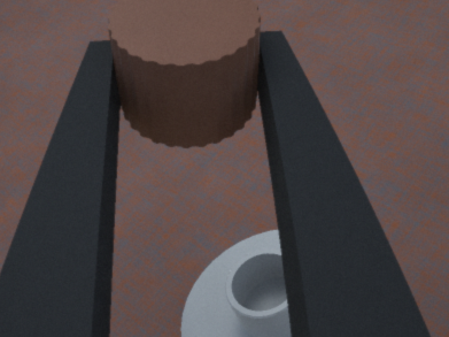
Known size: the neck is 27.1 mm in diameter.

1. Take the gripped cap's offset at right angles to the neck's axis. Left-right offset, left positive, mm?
-2.5 mm
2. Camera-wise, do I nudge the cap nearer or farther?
nearer
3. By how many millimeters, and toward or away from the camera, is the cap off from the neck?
2.6 mm away from the camera.
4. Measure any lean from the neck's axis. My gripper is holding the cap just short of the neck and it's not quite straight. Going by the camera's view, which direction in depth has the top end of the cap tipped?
Toward the camera
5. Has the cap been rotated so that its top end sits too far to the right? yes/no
yes
